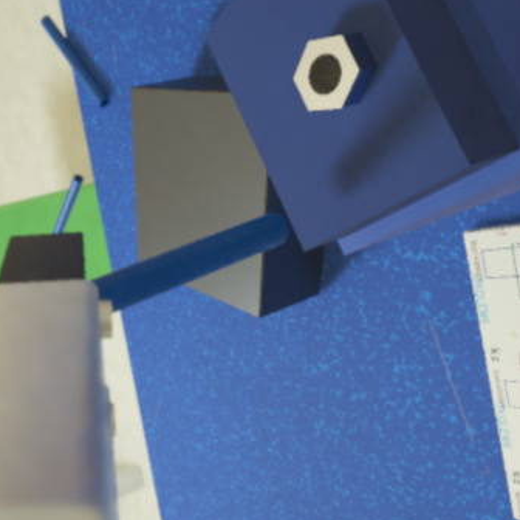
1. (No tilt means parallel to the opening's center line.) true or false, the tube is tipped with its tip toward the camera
false
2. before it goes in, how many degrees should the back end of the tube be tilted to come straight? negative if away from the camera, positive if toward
-5°
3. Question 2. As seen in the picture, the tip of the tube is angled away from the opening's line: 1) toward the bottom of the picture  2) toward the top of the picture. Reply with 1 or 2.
2
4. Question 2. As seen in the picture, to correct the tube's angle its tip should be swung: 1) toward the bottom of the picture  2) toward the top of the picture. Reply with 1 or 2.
1
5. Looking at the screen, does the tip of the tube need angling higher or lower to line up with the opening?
Lower
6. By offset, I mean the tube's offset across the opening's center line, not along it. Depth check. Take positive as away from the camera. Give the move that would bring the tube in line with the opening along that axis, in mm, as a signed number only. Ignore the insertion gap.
-17.7
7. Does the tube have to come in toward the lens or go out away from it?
in
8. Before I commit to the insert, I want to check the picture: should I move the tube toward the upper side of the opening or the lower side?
Move it toward the upper side in the picture.
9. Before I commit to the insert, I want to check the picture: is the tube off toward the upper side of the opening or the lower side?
It's off toward the lower side in the picture.
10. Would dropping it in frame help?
No
